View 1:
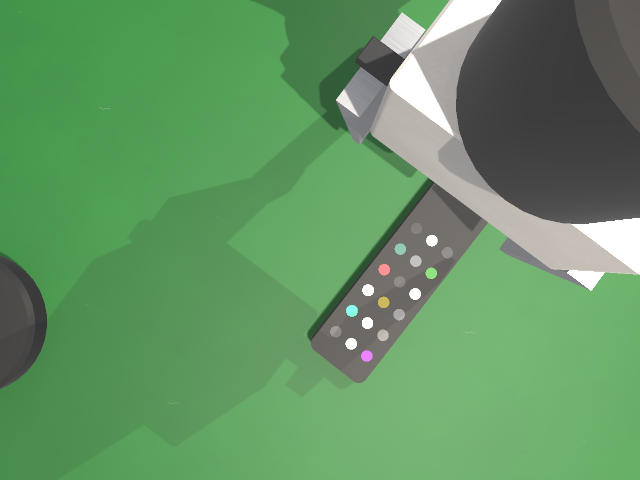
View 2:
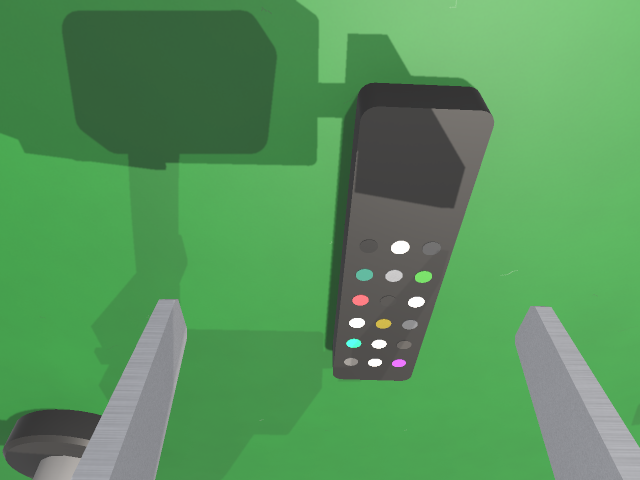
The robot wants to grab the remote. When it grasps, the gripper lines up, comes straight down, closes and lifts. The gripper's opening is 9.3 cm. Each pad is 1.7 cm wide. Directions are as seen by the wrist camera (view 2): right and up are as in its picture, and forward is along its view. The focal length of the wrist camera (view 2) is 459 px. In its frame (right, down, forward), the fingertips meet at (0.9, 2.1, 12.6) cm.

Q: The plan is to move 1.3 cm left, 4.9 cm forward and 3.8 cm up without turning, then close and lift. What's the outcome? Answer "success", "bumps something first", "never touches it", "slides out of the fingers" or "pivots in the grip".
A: bumps something first
